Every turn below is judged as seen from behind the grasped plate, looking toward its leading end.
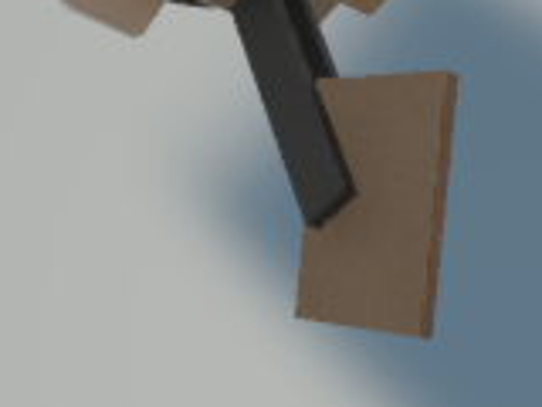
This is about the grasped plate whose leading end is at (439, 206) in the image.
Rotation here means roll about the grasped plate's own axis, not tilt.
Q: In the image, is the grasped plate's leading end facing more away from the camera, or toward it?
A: toward
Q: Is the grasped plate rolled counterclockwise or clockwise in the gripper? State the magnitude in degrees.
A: 5° clockwise
